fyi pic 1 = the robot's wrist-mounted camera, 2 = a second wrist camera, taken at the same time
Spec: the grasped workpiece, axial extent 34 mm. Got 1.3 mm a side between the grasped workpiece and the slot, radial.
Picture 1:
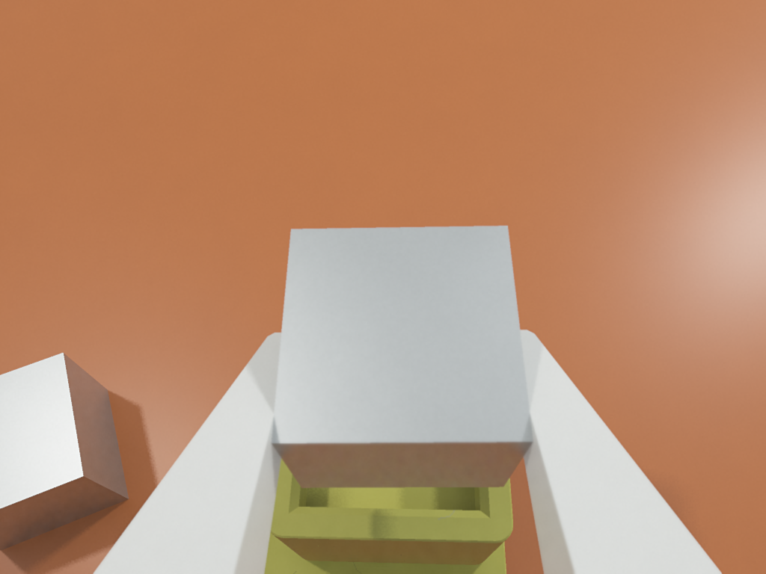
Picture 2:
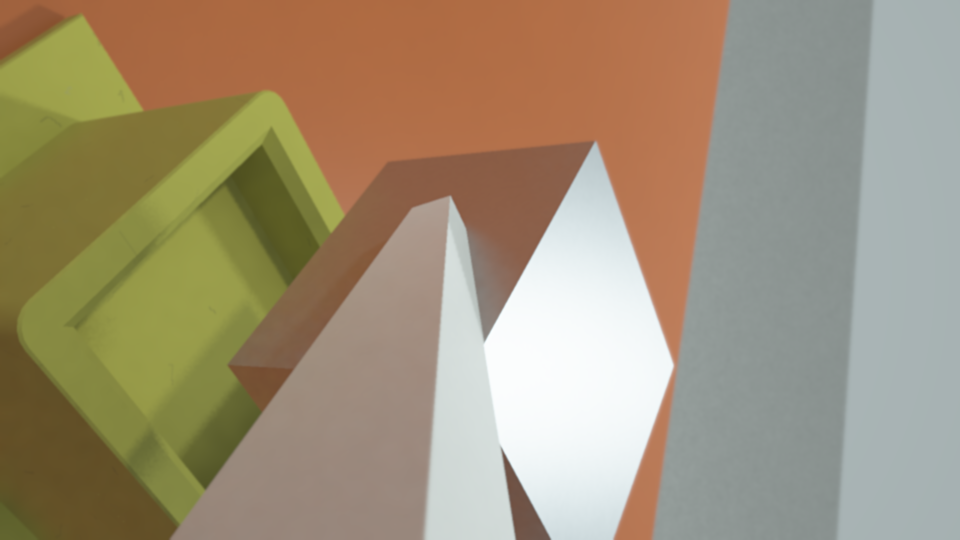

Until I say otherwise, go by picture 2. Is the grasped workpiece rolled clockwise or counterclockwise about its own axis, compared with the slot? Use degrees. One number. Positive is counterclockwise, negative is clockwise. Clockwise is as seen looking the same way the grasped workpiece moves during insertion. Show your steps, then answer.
Across its leading end, its midline runs from (308, 475) to (441, 267)
Matched to the slot, that would run from (306, 472) to (442, 269)
So it's rolled about 1° counterclockwise
So: 1
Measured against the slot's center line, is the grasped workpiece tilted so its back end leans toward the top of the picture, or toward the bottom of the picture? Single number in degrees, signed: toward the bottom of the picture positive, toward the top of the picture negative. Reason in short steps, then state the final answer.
Leading end at (381, 360)
30 mm back along its center line: (566, 369)
If it were straight, that would be at (566, 369)
The difference has a component of 0.0 px toward the top of the picture
At about 7.87 px/mm, that's 0.0 / 7.87 = 0.0 mm
Its back end leans asin(0.0 / 30) = 0° that way
So: 0
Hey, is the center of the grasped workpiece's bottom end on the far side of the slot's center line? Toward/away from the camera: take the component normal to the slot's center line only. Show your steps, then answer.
Picture 2: leading end at (381, 360), slot at (259, 334)
Picture 1: leading end at (400, 391), slot at (390, 417)
Let g be the gap along the axis, d the offset away from picture 2's camera, and s the offset downward in picture 2
s ≈ 3.2 mm
In picture 2 it looks 17.5 mm out along the axis: 0.7 g + 0.72 d - 0.01 s = 17.5
In picture 1 it looks 2.6 mm across the axis (right is positive): 0.77 d + 0.64 s = 2.6
Solving: g = 24.3 mm, d = 0.7 mm
So: yes
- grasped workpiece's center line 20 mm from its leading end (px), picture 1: (400, 355)
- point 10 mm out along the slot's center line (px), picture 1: (389, 405)
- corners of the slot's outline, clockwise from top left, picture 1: (312, 338), (472, 340), (481, 509), (297, 505)
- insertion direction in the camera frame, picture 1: [0.03, 0.49, 0.87]
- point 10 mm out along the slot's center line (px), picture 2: (306, 336)
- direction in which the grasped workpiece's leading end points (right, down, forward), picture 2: [-0.85, 0.02, 0.53]
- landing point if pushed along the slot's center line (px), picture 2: (261, 354)
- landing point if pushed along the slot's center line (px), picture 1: (401, 424)
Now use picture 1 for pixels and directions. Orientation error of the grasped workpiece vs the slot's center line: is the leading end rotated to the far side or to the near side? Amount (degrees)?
0°
